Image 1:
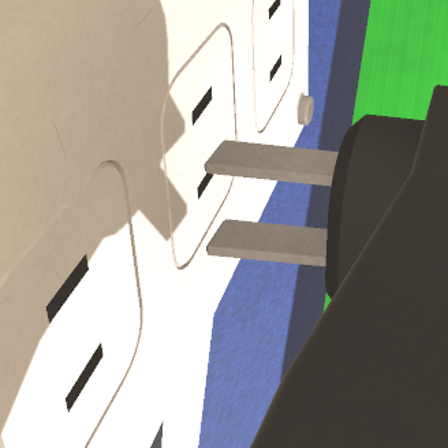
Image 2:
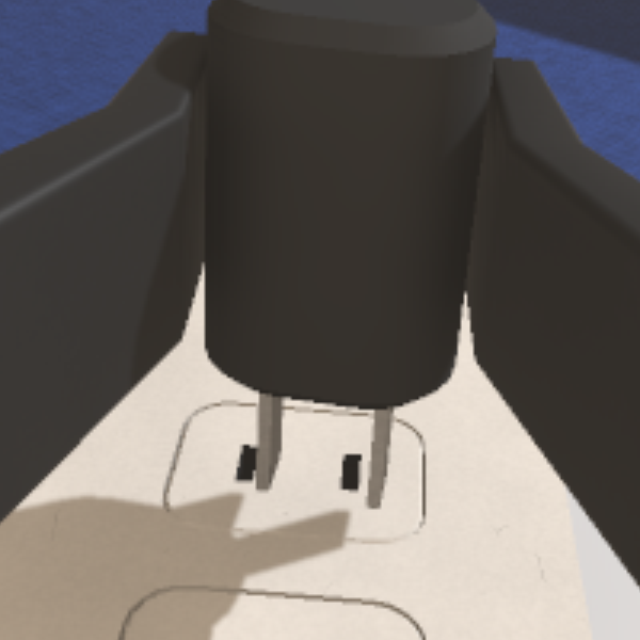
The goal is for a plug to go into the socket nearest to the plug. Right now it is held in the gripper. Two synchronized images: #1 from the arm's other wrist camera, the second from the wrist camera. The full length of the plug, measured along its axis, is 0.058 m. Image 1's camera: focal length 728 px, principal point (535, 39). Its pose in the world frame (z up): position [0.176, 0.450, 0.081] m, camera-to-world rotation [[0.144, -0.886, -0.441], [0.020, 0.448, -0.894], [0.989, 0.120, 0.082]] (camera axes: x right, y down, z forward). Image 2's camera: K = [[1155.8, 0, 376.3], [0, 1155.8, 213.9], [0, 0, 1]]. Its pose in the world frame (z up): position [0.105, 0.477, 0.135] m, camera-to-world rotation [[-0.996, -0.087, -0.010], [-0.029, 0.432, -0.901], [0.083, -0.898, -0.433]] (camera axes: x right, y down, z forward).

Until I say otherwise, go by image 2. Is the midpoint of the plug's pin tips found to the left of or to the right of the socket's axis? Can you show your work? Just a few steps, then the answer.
Leading end at (322, 484), socket at (299, 467)
Gap along the axis ≈ 3.8 mm
Pushed straight in, it lands at (320, 510)
Its miss has a component of 23.8 px right
Scale that way ≈ 8.38 px/mm
Offset = 23.8 / 8.38 = 2.8 mm
Final answer: right
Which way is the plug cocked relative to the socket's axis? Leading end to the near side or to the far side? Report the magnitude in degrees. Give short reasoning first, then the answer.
If it were straight, the plug would be seen about 51° from end-on
It's seen about 50° from end-on
Its back end leans 51 - 50 = 1° to the near side, so its leading end points to the far side
Final answer: far side, 1 degree
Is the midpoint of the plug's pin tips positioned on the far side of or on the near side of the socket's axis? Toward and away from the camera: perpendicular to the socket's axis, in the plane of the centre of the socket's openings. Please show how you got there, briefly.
Image 2: leading end at (322, 484), socket at (299, 467)
Image 1: leading end at (213, 197), socket at (204, 143)
Let g be the gap along the axis, d the offset away from image 2's camera, and s the offset to the right in image 2
s ≈ 2.8 mm
In image 2 it looks -1.7 mm out along the axis: 0.79 g + 0.62 d - 0.01 s = -1.7
In image 1 it looks 7.0 mm across the axis (down is positive): -0.63 d + 0.78 s = 7.0
Solving: g = 3.9 mm, d = -7.6 mm
Final answer: near side
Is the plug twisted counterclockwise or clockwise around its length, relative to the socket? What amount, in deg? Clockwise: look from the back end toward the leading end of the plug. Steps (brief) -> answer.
Across its leading end, its midline runs from (261, 474) to (383, 493)
Matched to the socket, that would run from (260, 479) to (383, 489)
So it's rolled about 6° clockwise
Final answer: clockwise, 6 degrees
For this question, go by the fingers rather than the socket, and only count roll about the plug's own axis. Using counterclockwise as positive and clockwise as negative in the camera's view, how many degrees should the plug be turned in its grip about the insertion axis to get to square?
+8°
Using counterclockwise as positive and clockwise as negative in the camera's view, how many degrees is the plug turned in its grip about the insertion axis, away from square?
-8°
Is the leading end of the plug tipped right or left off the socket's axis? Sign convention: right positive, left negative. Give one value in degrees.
+1
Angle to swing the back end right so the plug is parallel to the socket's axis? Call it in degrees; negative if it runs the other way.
+1
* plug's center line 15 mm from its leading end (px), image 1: (325, 208)
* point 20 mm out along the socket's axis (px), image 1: (346, 158)
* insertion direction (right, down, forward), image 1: [-0.99, -0.12, -0.08]
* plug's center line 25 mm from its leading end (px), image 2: (334, 297)
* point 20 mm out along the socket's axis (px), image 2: (308, 327)
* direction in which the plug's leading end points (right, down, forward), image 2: [-0.07, 0.89, 0.44]
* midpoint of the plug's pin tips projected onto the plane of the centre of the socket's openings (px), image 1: (184, 194)
